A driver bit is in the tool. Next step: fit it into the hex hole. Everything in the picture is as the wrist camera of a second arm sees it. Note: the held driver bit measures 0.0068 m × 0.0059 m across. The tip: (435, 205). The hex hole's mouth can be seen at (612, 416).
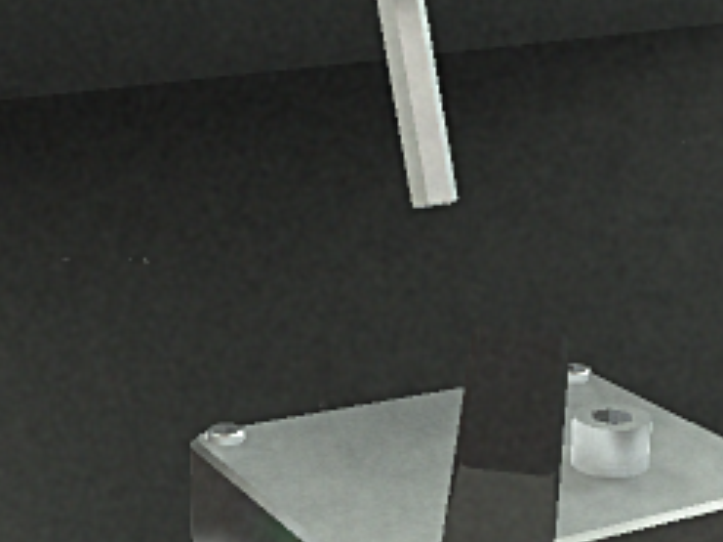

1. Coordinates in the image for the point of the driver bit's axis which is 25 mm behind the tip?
(406, 31)

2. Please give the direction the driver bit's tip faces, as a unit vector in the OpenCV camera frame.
[0.16, 0.98, 0.11]

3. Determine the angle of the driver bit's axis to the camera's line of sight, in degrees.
90 degrees

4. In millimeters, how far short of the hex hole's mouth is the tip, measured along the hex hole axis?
38.4 mm

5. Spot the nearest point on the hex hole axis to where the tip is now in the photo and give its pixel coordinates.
(627, 185)

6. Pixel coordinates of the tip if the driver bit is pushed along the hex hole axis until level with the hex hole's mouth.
(429, 452)

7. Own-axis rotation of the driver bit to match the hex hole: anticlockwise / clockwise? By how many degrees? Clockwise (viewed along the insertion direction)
Hard to tell from this view: probably between 3 degrees clockwise and 27 degrees anticlockwise. A closer look or another angle would help.

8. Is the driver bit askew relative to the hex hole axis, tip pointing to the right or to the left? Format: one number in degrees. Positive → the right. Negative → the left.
12

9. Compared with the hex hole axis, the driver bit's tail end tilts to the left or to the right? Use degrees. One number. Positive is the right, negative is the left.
-12

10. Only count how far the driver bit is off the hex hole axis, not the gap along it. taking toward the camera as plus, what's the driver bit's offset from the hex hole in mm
+19.8 mm

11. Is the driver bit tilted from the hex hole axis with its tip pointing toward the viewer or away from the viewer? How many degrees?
Toward, 12 degrees

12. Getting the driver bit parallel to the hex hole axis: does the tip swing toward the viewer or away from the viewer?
Away
